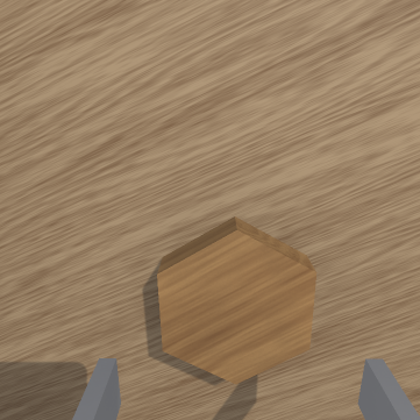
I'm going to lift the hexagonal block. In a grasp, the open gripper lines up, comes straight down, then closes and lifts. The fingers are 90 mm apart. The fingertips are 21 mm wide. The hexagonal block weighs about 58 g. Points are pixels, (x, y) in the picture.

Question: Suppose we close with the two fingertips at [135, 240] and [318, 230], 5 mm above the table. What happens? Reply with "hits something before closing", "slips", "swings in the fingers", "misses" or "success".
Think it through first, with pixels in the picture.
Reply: Way in: clear.
The fingers overlap it by 15 mm from their tips.
They meet a corner or a slope.
That's too steep for friction to hold.
Answer: slips
